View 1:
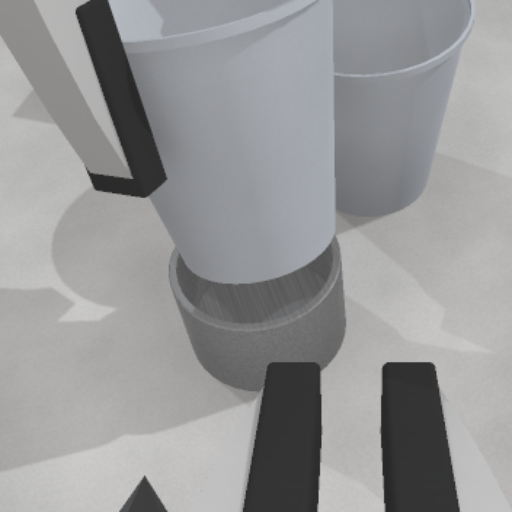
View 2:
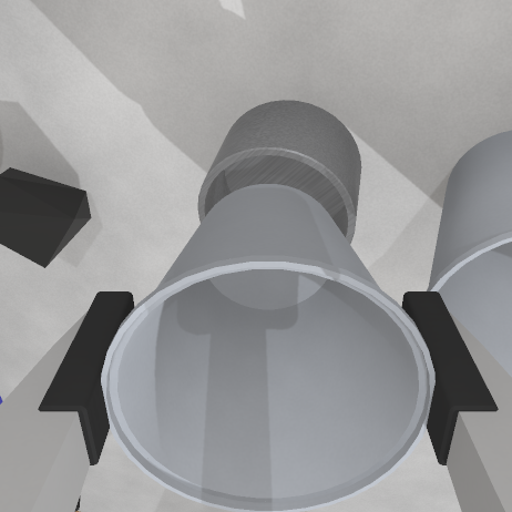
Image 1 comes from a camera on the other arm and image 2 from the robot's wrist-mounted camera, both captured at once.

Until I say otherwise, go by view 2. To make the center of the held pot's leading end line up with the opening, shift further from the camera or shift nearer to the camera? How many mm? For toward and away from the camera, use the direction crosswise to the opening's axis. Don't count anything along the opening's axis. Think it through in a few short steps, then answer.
View 2: tip at (268, 251), opening at (274, 220)
View 1: tip at (258, 236), opening at (254, 260)
Let g be the gap along the axis, d the offset away from view 2's camera, and s the offset to the right in view 2
s ≈ 0.6 mm
In view 2 it looks 8.7 mm out along the axis: 0.6 g + 0.8 d = 8.7
In view 1 it looks 5.6 mm out along the axis: 0.66 g - 0.59 d + 0.46 s = 5.6
Solving: g = 10.6 mm, d = 2.9 mm
So: 2.9 mm nearer
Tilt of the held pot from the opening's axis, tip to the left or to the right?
left
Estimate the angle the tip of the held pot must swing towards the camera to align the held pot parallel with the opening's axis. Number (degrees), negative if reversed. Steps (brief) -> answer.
Tip at (268, 251)
50 mm back along its center line: (268, 365)
If it were straight, that would be at (226, 397)
The difference has a component of 34.6 px nearer to the camera
At about 2.9 px/mm, that's 34.6 / 2.9 = 11.9 mm
Its back end leans asin(11.9 / 50) = 14° that way, so its tip points further from the camera
So: 14
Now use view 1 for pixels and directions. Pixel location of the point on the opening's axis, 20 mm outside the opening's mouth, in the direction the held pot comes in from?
(243, 207)
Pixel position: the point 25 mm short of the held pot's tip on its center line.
(235, 147)
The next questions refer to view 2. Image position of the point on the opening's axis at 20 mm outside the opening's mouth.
(262, 264)
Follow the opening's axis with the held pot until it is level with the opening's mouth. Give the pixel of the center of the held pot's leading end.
(274, 228)
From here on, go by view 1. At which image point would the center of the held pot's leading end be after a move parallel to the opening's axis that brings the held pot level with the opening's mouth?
(264, 263)
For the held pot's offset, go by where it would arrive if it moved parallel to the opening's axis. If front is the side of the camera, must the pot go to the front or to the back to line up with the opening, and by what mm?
To the back, 1.9 mm.
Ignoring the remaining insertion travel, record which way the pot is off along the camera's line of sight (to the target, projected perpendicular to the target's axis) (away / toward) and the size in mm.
Toward, 1.9 mm
